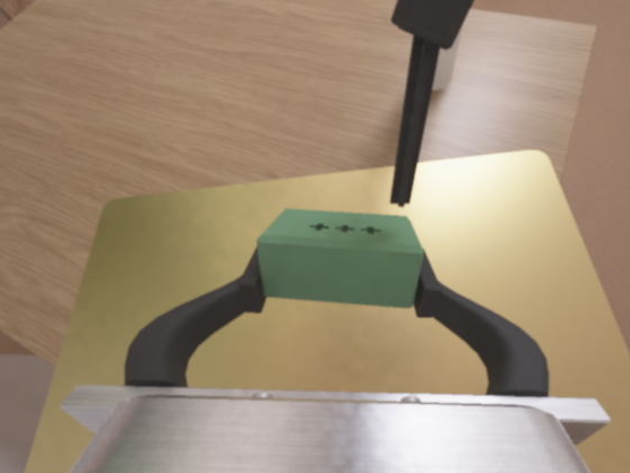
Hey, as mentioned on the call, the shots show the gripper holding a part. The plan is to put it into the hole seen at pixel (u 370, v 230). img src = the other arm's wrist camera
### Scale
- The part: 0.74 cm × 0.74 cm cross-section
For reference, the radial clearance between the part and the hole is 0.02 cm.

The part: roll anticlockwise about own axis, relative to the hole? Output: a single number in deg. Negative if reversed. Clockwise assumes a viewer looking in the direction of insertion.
+4

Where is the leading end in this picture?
(399, 202)

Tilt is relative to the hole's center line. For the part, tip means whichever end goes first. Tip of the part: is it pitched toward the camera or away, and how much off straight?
Away, 10°

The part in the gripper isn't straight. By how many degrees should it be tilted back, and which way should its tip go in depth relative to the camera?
10°, tip toward the camera

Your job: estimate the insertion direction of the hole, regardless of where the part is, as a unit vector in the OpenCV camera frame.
[-0.04, 0.87, 0.48]

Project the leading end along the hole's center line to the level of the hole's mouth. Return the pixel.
(395, 230)

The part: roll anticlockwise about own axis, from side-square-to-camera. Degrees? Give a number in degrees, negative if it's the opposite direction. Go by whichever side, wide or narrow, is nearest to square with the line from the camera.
+13

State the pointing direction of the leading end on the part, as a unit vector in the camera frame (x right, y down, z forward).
[-0.02, 0.78, 0.62]

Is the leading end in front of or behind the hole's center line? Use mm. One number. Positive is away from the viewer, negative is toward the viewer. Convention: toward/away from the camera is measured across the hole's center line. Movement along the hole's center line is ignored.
+2.1

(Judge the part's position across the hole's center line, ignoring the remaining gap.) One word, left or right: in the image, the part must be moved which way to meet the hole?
left

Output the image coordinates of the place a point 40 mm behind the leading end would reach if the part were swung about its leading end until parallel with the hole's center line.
(418, 73)

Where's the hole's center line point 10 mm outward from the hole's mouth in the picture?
(372, 205)

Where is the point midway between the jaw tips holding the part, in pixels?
(421, 37)
